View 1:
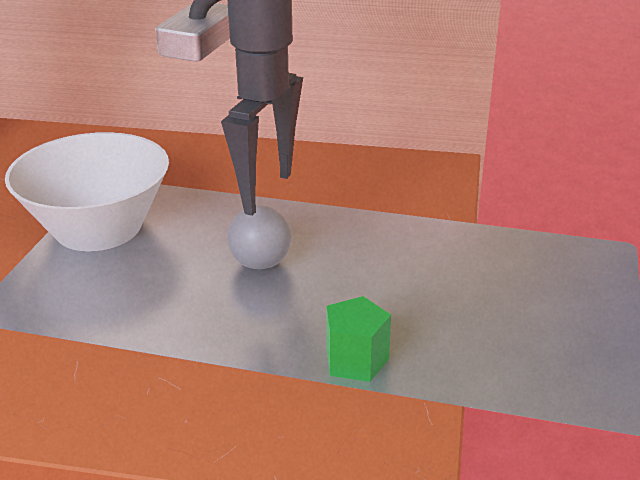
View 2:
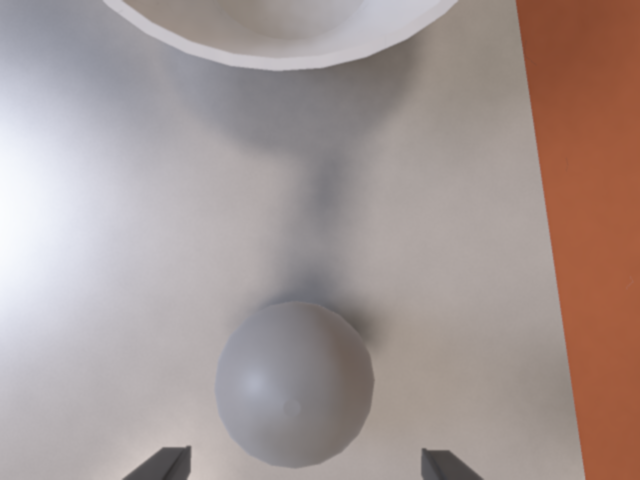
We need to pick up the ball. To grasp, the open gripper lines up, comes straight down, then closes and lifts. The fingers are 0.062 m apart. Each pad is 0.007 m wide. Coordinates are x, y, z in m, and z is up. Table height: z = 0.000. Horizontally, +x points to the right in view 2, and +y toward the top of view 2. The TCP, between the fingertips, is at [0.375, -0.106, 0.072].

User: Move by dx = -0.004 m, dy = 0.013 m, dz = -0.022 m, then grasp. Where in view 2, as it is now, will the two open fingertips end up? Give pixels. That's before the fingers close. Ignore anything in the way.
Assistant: [196, 386] and [391, 388]

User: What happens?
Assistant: It slips out of the fingers as they lift.
